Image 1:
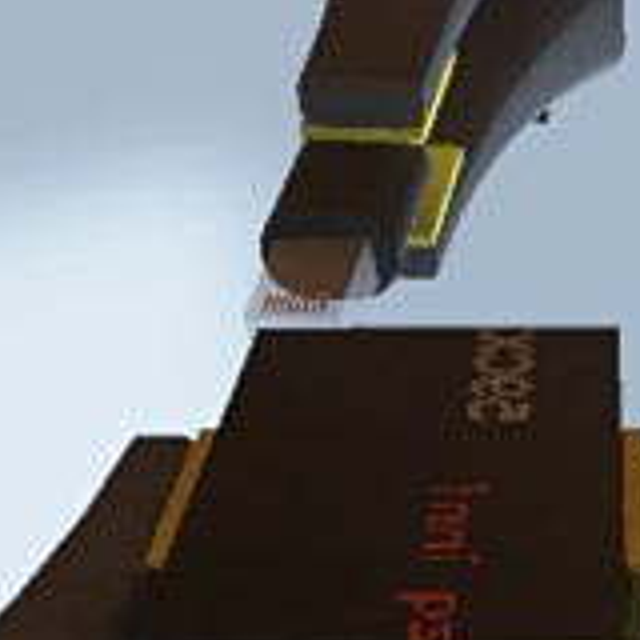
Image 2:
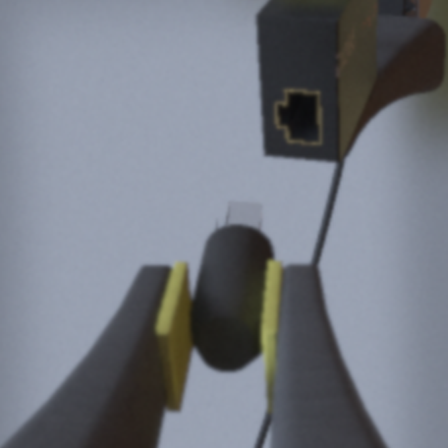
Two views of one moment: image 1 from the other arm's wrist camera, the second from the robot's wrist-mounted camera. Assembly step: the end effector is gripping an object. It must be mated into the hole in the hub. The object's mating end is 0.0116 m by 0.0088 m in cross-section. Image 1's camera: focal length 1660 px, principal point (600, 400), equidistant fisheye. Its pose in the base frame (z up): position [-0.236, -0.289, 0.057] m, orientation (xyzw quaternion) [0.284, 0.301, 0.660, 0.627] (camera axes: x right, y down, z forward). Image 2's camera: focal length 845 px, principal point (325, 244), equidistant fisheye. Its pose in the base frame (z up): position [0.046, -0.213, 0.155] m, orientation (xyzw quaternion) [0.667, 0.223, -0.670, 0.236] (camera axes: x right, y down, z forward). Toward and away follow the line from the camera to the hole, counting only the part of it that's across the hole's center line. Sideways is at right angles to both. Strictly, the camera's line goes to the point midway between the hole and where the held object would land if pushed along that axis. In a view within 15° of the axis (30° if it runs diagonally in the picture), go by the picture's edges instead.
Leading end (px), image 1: (296, 339)
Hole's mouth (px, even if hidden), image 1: (378, 399)
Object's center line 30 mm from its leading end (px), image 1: (355, 188)
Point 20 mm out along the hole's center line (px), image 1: (400, 310)
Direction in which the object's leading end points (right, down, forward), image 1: [-0.11, 0.66, -0.74]
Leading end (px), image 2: (244, 227)
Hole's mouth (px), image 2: (303, 117)
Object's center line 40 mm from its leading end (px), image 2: (226, 340)
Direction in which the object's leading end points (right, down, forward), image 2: [-0.01, -0.48, 0.88]
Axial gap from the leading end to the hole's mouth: 26 mm
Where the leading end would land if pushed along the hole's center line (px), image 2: (277, 165)
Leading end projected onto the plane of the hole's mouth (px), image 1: (255, 455)
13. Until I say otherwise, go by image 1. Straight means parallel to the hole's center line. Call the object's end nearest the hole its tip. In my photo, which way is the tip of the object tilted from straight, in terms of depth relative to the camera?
Away from the camera
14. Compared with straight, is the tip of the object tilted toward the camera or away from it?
The tip is tilted 14.5° away from the camera.
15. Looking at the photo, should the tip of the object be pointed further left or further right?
It should be pointed further right.
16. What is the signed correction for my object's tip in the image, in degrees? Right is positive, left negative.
1.7°
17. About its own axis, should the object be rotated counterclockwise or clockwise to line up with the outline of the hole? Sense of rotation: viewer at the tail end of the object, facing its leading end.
Counterclockwise
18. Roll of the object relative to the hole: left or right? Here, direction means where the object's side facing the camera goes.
Left
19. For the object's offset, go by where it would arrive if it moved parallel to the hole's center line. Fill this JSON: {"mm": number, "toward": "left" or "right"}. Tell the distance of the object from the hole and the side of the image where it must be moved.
{"mm": 10, "toward": "right"}
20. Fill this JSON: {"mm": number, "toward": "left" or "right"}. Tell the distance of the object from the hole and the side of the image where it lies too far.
{"mm": 10, "toward": "left"}
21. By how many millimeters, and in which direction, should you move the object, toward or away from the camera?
10 mm toward the camera
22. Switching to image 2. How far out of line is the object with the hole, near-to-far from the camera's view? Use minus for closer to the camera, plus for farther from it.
+14 mm
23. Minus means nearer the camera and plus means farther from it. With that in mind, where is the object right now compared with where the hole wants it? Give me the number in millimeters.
+14 mm
